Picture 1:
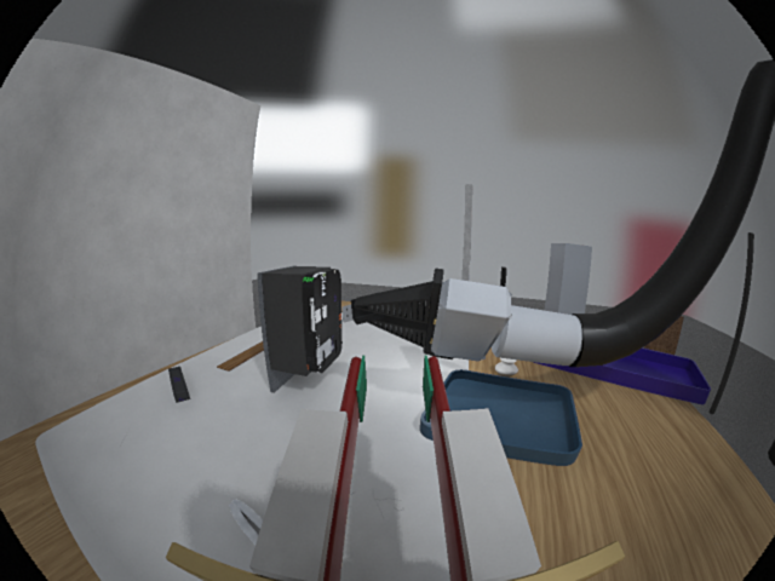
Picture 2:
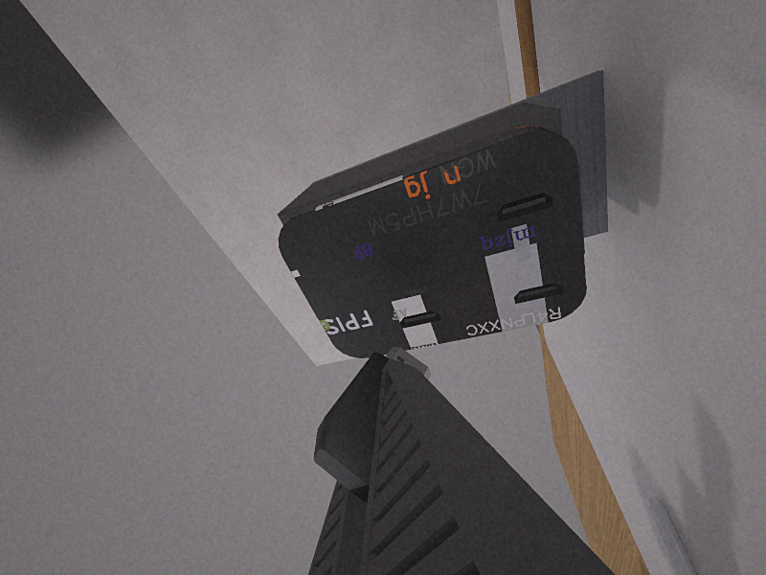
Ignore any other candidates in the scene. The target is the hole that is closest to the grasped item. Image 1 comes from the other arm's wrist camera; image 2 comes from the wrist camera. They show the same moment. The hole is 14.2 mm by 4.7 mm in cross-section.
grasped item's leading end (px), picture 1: [343, 315]
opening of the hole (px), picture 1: [321, 315]
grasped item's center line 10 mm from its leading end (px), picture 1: [354, 312]
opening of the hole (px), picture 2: [419, 319]
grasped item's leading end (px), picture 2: [411, 360]
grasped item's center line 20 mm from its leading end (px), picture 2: [382, 410]
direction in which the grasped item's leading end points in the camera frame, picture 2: [0.45, -0.45, 0.77]
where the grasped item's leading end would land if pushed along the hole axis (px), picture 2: [413, 320]
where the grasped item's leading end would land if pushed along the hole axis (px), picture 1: [321, 313]
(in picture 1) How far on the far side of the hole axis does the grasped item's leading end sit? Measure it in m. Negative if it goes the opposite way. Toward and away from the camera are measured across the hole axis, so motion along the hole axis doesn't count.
-0.0006
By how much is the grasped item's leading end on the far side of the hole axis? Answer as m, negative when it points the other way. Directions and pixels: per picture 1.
-0.0006
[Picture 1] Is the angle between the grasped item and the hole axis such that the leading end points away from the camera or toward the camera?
toward
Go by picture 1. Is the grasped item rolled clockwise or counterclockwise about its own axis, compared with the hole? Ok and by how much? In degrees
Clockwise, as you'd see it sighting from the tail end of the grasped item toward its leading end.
44.5° clockwise
